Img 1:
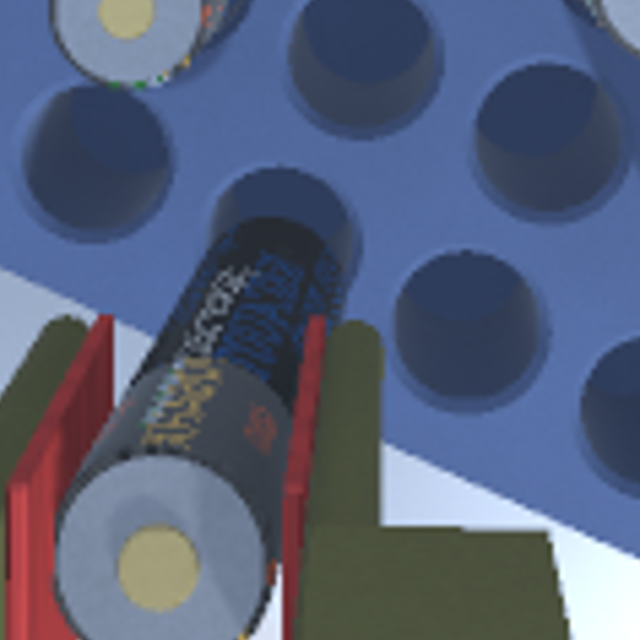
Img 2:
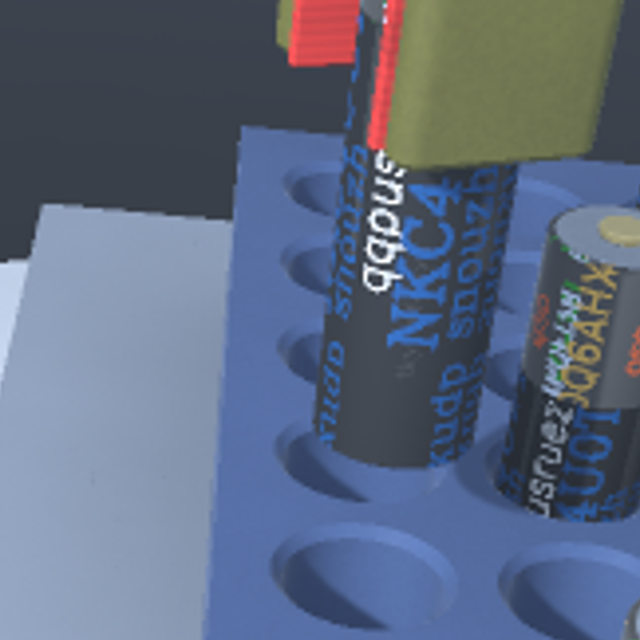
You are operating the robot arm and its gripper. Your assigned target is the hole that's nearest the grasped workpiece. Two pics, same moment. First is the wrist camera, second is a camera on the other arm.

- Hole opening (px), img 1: [278, 243]
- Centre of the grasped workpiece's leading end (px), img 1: [270, 291]
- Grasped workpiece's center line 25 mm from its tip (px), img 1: [238, 370]
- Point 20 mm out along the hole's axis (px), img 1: [264, 294]
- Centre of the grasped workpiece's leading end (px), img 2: [392, 432]
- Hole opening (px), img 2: [364, 574]
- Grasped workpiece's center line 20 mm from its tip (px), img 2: [416, 265]
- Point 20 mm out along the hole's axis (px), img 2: [386, 429]
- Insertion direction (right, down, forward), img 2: [-0.09, 0.75, 0.65]
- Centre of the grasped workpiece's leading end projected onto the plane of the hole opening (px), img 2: [369, 578]
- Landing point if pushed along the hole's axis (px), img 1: [284, 241]
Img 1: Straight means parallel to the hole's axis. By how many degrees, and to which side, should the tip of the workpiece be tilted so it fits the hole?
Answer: 2° to the left
